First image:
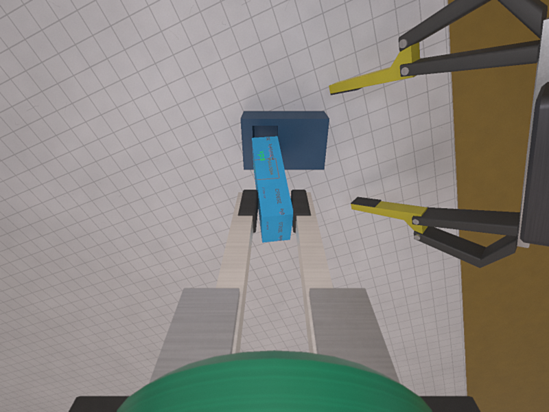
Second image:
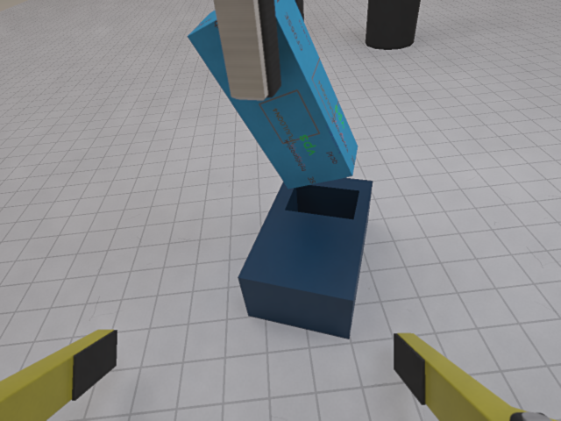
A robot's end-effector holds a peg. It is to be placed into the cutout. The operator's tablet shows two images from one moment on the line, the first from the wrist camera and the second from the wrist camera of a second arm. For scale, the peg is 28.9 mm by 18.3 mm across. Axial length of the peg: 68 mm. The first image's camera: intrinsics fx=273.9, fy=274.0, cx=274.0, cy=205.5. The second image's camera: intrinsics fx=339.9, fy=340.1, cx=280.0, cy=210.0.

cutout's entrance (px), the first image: (265, 144)
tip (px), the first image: (264, 152)
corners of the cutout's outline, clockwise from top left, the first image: (252, 125), (277, 125), (277, 162), (253, 162)
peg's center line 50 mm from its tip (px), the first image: (273, 205)
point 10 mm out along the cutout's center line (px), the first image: (265, 148)
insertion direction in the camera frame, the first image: [0.00, -0.52, 0.85]
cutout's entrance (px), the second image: (322, 200)
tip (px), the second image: (322, 167)
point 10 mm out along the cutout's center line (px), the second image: (322, 182)
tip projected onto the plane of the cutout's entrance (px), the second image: (322, 200)
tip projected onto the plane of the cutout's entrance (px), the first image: (265, 144)
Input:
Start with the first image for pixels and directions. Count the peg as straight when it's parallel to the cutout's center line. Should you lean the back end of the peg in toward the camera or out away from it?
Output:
toward
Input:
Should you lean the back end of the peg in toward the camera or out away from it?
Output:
toward
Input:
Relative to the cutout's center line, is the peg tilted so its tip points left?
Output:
yes
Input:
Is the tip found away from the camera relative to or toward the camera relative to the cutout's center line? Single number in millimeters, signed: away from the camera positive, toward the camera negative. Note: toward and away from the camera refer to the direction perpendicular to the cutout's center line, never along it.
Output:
0.0
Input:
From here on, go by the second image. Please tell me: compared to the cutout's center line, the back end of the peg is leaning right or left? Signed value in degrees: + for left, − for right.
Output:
23
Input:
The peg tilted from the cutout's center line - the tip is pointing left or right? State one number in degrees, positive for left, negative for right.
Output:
-23
